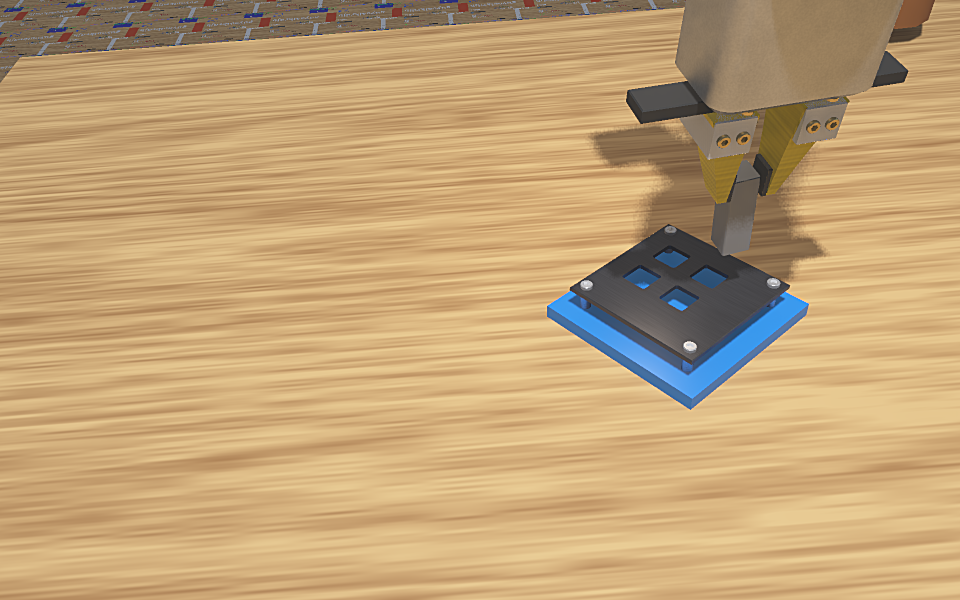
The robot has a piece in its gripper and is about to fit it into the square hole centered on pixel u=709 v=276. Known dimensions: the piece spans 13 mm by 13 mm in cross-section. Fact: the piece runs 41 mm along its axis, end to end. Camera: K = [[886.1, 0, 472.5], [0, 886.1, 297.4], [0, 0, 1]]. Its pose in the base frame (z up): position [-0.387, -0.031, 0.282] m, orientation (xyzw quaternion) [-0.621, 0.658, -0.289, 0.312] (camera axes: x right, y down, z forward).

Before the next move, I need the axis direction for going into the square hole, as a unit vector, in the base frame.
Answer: [0.00, 0.00, -1.00]

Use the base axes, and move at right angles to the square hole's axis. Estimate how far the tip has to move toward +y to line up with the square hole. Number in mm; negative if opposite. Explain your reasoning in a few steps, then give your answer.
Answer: Move to the right ≈ -6.8 mm, along [-0.33, -0.94, 0.00]
Move further from the camera ≈ 3.8 mm, along [0.94, -0.33, 0.00]
y: -6.8 × -0.94 + 3.8 × -0.33 = 5.1 mm
=> 5.1

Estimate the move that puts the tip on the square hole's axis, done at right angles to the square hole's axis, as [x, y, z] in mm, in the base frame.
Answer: [5.8, 5.2, 0.0]

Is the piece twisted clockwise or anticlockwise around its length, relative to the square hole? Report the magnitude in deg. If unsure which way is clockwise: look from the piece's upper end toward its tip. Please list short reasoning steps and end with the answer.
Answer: Across its tip, its midline runs from (716, 247) to (743, 240)
Matched to the square hole, that would run from (720, 251) to (738, 236)
So it's rolled about 28° clockwise
=> Clockwise, 28°

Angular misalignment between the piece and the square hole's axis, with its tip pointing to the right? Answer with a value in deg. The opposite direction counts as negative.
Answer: 1

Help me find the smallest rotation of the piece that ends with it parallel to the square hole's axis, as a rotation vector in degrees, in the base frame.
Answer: [3, 5, 0]

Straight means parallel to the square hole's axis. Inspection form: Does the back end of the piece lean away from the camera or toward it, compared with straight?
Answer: The back end leans 6° toward the camera.

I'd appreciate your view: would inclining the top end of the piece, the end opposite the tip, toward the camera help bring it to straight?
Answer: No

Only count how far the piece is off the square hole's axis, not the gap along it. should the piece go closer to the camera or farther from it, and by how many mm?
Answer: farther from the camera, 3.8 mm

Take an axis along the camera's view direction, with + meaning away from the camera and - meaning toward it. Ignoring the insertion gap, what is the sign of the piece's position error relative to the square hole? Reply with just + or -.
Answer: -

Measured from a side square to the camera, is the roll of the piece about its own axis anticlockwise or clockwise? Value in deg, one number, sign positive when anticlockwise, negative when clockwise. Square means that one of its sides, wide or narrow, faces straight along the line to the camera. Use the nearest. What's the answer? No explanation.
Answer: 31

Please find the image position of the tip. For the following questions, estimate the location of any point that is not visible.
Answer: (729, 244)

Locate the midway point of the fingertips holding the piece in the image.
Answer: (739, 191)

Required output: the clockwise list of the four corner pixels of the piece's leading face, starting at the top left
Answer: (709, 238), (736, 231), (749, 249), (722, 256)

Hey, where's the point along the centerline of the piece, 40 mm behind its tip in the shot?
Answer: (739, 172)

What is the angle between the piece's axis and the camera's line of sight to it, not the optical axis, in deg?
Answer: 48°

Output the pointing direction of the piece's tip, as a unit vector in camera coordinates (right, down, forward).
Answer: [0.10, 0.70, 0.71]

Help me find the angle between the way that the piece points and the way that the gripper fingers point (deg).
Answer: 6°

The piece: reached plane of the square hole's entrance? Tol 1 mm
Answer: No

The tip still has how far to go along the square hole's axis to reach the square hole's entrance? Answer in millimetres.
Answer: 22.6 mm

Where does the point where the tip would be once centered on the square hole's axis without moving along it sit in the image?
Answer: (715, 237)

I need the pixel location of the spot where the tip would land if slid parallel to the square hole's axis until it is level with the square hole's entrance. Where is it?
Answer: (723, 283)

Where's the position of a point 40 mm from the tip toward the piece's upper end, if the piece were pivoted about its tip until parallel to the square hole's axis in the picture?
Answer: (742, 167)
